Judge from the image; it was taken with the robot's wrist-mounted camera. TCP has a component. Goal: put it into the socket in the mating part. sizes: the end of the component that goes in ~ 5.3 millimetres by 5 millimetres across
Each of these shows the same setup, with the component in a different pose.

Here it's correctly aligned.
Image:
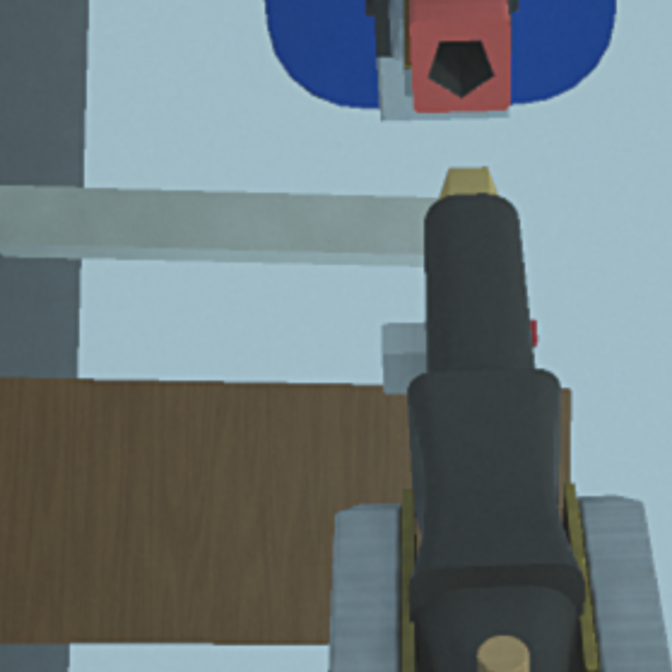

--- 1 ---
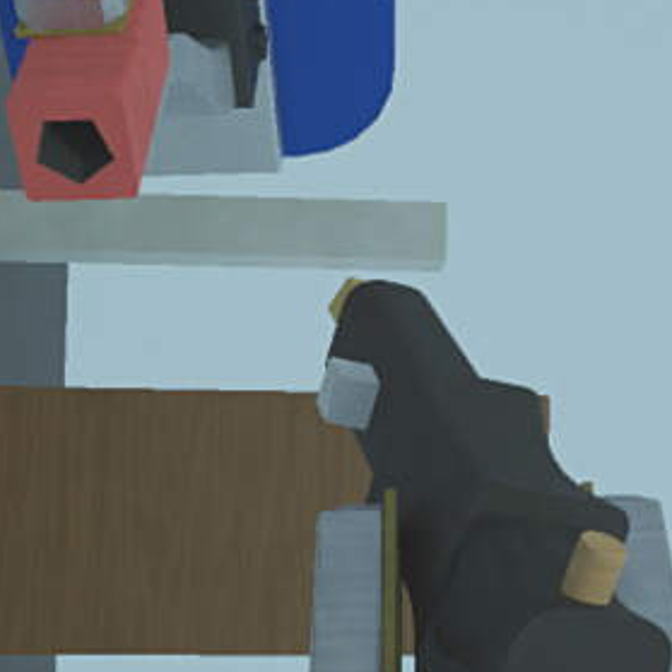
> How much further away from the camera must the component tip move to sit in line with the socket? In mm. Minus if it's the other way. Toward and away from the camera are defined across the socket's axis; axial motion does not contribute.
-9.8
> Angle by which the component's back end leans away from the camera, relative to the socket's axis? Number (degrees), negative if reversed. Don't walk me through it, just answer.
-18
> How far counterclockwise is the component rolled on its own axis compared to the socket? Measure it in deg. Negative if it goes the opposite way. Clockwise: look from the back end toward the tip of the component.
-22
